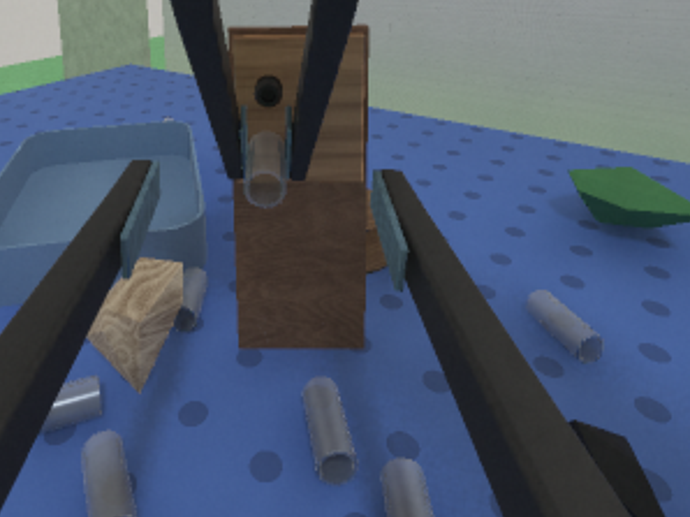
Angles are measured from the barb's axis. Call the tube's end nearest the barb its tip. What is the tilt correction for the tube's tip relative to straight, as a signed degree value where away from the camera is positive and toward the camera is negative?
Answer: +4°
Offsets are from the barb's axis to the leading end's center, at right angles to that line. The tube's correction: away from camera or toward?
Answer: Toward the camera.
